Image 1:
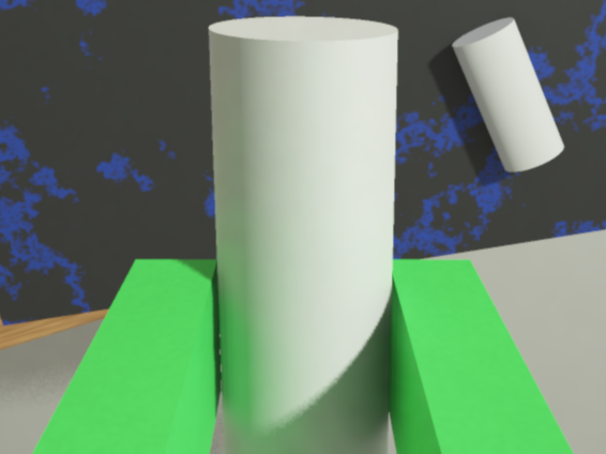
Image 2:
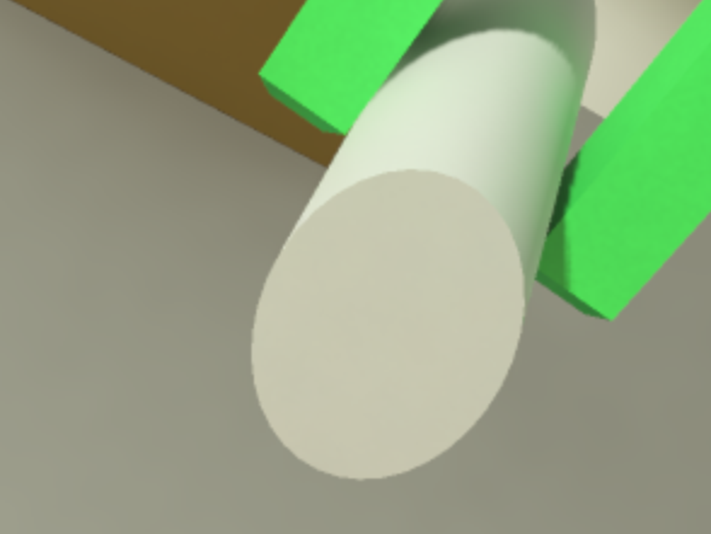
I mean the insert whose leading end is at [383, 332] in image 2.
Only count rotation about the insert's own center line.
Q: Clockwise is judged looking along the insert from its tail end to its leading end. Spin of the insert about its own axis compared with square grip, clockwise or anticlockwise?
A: Clockwise
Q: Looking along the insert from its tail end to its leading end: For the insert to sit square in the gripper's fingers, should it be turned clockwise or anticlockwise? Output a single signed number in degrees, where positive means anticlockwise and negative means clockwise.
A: 12
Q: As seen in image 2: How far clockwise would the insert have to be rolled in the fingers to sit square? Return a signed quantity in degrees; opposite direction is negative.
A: 12
